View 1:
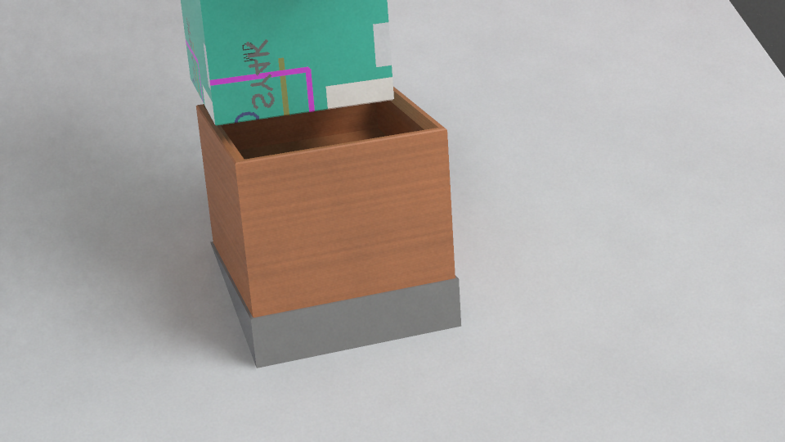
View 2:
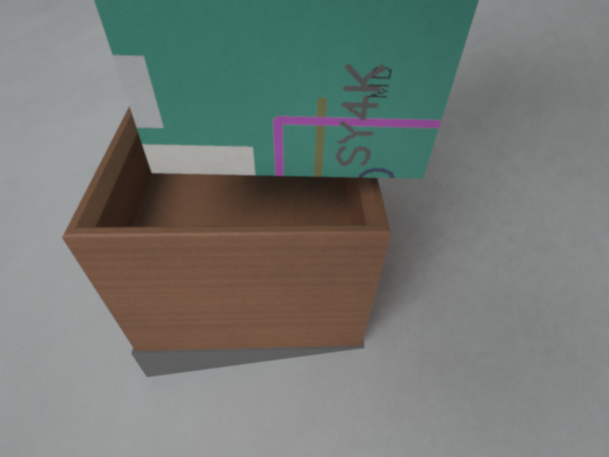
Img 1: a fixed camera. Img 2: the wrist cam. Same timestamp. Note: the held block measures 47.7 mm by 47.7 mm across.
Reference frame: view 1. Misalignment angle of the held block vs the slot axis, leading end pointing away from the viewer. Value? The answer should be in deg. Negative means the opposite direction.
0
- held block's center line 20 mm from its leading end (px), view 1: (280, 18)
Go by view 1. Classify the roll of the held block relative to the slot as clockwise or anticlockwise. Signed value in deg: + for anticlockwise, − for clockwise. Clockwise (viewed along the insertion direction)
-2
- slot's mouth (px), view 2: (242, 138)
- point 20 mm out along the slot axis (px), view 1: (308, 44)
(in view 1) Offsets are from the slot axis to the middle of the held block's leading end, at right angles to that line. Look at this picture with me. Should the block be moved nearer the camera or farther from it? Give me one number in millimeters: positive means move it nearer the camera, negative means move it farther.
+9.8 mm
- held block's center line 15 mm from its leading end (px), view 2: (292, 35)
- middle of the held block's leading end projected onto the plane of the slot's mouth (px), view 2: (292, 127)
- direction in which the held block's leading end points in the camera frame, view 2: [-0.03, 0.68, 0.73]
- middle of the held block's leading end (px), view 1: (287, 89)
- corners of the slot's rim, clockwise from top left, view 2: (154, 83), (341, 84), (367, 217), (91, 219)
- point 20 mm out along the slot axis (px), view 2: (231, 45)
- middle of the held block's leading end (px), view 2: (292, 106)
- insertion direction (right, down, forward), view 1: [0.07, 0.93, 0.37]
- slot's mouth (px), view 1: (315, 116)
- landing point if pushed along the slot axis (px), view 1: (289, 107)
